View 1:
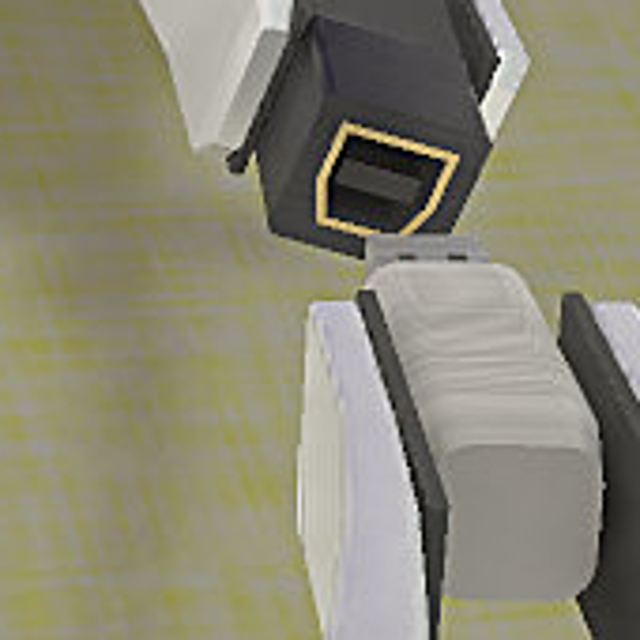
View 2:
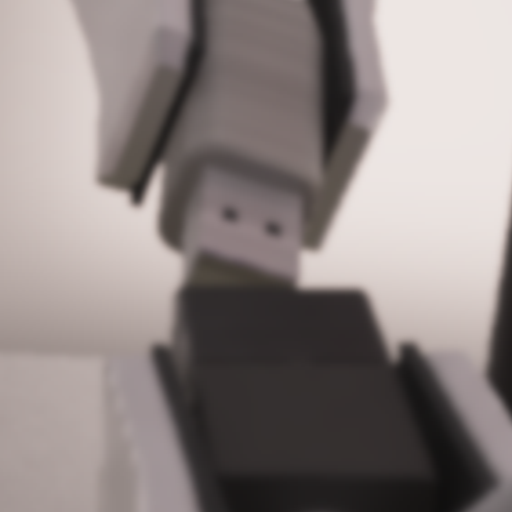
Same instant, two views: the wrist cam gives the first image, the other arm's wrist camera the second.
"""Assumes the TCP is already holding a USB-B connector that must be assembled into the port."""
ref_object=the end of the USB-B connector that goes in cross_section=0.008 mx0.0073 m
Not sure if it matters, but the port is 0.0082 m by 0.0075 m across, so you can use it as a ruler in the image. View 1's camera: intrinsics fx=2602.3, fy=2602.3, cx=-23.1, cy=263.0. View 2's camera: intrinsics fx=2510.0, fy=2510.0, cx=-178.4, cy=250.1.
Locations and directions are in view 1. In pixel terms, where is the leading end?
(419, 281)
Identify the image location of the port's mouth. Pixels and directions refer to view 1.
(379, 186)
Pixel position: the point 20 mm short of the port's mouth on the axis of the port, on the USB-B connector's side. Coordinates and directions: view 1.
(415, 331)
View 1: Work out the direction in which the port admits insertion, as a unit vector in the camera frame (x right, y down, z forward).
[0.00, -0.53, 0.85]
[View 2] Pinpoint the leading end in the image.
(232, 300)
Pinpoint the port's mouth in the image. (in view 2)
(267, 371)
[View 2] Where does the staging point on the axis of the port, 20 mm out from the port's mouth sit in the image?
(241, 267)
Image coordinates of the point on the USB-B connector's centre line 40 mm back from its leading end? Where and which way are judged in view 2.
(246, 44)
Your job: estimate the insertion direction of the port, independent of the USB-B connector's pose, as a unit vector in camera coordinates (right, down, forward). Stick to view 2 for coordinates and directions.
[-0.06, 0.36, -0.93]
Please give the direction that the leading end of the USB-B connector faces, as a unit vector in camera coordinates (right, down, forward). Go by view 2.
[-0.16, 0.55, -0.82]
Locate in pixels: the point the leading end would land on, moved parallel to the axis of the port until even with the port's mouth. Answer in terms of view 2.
(249, 370)
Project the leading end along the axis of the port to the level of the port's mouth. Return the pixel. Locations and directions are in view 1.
(395, 190)
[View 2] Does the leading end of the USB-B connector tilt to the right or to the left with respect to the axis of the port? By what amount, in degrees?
left, 9.2 deg
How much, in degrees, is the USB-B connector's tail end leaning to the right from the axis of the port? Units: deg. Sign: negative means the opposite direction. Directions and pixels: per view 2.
+9.2
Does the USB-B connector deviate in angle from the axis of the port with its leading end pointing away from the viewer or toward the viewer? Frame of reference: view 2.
away
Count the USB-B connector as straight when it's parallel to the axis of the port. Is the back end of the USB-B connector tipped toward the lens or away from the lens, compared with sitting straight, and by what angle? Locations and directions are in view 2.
Toward the lens, 10.7°
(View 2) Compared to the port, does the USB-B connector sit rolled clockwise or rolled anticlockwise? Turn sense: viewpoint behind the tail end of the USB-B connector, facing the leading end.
anticlockwise
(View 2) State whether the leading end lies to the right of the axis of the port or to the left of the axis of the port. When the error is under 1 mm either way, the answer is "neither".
left
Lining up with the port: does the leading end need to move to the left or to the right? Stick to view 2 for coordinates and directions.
right
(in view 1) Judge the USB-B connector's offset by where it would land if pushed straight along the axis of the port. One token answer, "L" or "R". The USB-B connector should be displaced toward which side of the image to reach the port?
L
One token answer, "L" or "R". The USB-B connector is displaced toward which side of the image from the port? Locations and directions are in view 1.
R
